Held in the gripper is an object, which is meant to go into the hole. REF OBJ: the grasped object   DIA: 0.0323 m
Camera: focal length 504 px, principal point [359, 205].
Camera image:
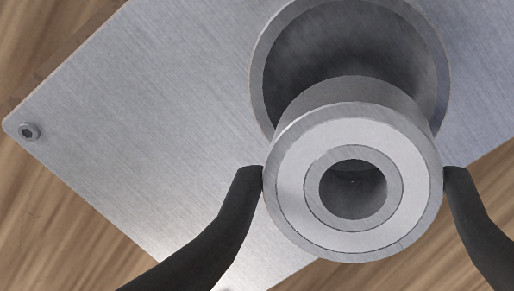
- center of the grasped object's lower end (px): [353, 154]
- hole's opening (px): [350, 93]
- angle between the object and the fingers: 0°
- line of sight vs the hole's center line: 18°
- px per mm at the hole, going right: 5.3
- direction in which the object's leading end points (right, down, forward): [-0.01, -0.51, 0.86]

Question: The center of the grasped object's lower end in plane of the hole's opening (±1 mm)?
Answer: yes
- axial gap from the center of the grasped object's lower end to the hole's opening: 0 mm
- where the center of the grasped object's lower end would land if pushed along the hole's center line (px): [353, 154]

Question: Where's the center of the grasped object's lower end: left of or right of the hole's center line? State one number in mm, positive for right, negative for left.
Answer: 1

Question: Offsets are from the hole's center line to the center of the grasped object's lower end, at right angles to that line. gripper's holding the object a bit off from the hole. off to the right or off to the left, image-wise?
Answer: to the right

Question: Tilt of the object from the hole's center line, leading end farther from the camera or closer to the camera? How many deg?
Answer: 0°

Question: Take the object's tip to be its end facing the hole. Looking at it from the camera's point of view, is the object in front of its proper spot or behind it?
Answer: behind

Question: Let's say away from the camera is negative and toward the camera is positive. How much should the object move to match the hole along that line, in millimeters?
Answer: +13 mm
